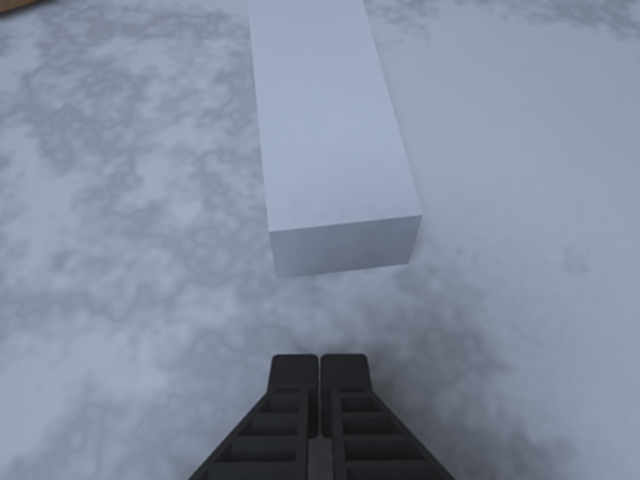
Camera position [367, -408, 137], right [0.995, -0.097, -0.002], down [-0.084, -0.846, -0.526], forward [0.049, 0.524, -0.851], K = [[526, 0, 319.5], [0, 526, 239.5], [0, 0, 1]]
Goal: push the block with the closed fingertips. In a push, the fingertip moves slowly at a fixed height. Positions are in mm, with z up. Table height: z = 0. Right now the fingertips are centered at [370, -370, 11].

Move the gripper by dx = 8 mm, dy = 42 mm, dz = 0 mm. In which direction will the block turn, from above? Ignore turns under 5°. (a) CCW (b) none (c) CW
b

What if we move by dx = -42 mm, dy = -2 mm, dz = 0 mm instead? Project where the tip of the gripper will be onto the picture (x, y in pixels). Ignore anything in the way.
[143, 401]

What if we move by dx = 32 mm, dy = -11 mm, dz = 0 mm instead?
[460, 409]
